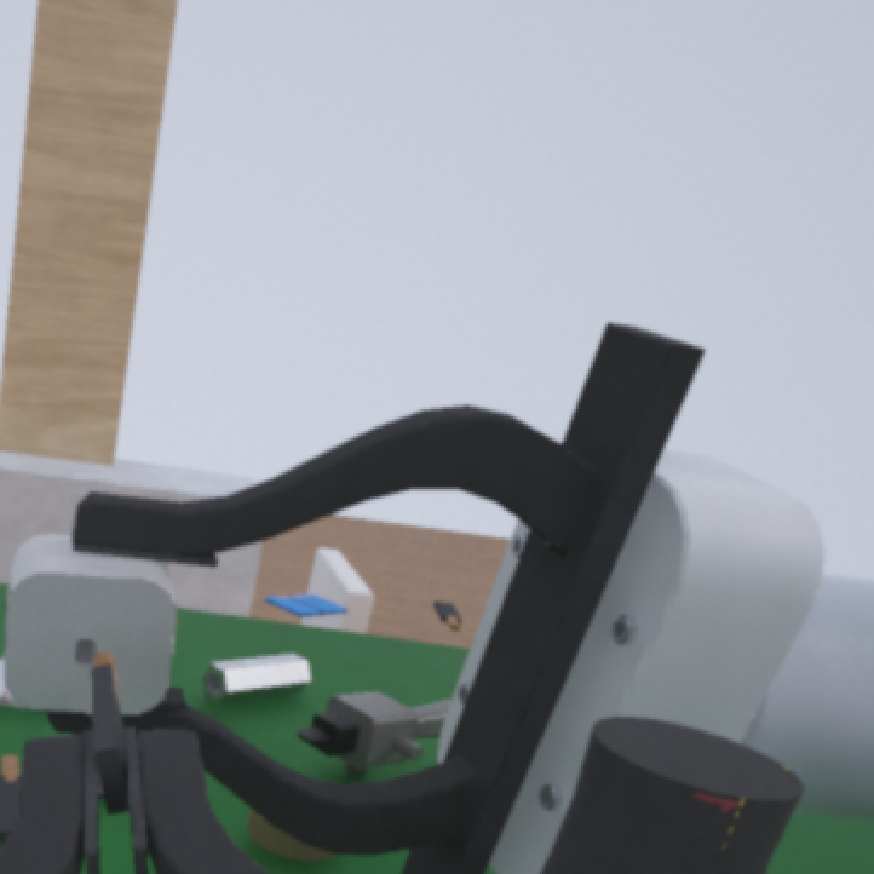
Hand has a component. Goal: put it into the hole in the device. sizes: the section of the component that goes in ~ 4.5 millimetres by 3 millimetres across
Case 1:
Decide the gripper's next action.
Swing the component's back end 8° farther from the camera, pivoting on its tip. Turn it 15° clockwise, as seen from its back end. Shift the component 3.2 mm left and 1.2 mm farther from the camera. Then slide it straight in.

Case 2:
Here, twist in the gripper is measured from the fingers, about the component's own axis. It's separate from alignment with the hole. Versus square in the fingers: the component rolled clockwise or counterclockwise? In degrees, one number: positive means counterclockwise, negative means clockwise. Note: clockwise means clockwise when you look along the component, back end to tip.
8
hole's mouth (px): (85, 651)
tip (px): (104, 664)
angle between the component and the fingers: 8°
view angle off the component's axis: 20°
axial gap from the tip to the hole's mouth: 6.9 mm
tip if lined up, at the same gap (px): (85, 671)
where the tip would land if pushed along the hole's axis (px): (104, 645)
